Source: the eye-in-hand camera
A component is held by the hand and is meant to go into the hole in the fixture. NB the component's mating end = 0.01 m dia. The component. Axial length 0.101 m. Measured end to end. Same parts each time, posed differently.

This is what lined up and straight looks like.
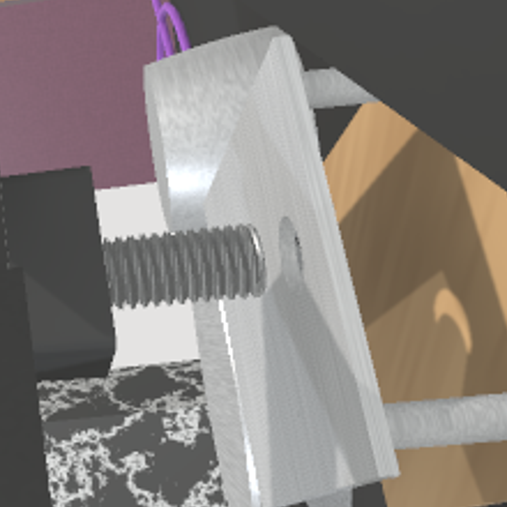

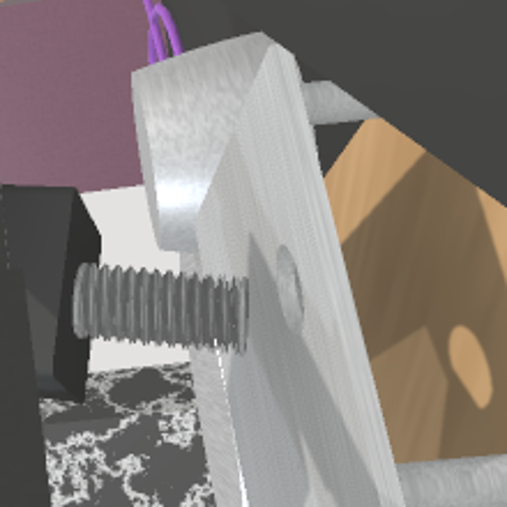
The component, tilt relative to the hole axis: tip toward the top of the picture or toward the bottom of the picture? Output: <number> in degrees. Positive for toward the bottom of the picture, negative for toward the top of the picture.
+11.4
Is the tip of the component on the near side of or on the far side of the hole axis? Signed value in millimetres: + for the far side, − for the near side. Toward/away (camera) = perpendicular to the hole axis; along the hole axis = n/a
+5.5
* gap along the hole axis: 4.1 mm

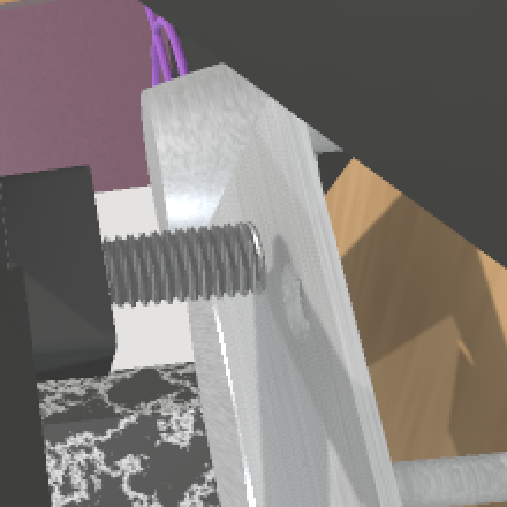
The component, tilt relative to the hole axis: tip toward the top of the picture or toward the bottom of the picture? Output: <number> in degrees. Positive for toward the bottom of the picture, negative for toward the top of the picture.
-0.1
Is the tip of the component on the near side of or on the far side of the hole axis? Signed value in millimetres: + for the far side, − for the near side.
+1.9
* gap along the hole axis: 3.4 mm

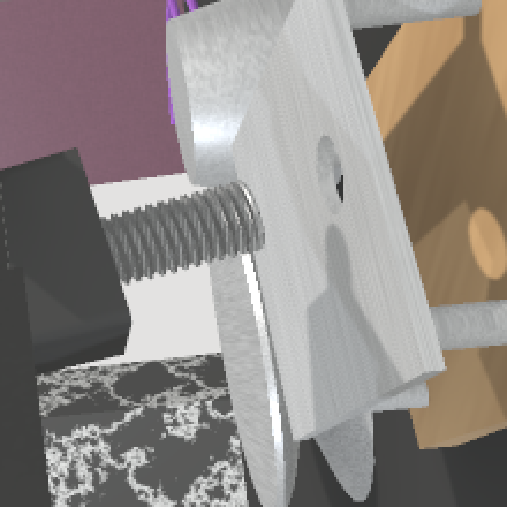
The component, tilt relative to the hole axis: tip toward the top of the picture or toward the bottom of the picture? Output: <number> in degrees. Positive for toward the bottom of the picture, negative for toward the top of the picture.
-8.9
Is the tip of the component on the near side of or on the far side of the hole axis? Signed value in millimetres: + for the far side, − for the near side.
-0.7
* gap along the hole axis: 11.1 mm
